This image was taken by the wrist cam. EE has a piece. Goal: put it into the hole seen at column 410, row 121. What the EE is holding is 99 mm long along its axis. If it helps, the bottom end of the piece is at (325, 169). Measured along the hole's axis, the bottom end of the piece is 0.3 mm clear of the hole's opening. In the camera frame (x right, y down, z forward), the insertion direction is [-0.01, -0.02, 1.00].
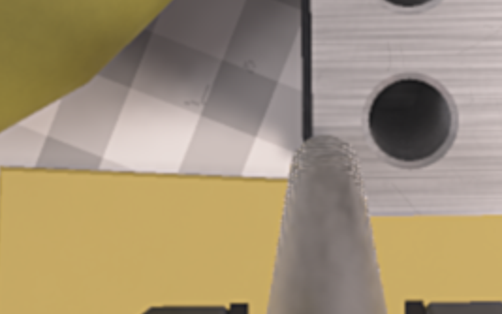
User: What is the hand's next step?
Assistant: Shift the piece 10 mm right and 6 mm up in the image. Then push it straight in.

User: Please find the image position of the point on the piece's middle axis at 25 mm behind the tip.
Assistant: (325, 206)

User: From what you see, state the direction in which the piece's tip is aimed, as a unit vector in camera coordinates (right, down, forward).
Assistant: [-0.01, 0.01, 1.00]

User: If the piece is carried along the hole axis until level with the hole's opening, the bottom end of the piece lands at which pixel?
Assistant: (325, 169)
